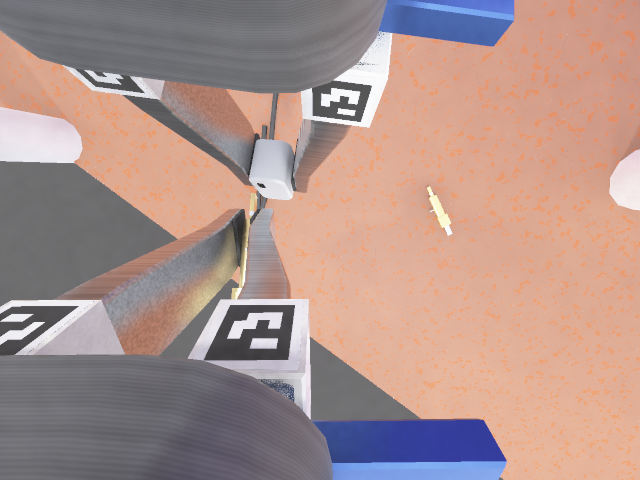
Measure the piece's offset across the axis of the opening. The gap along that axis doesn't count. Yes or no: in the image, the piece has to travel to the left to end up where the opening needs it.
No
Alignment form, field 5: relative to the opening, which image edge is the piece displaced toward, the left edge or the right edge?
Left edge
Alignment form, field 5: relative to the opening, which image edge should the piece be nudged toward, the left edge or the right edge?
Right edge
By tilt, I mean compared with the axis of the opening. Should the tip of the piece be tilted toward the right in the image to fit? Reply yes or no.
yes
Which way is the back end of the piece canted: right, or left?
It's canted right.
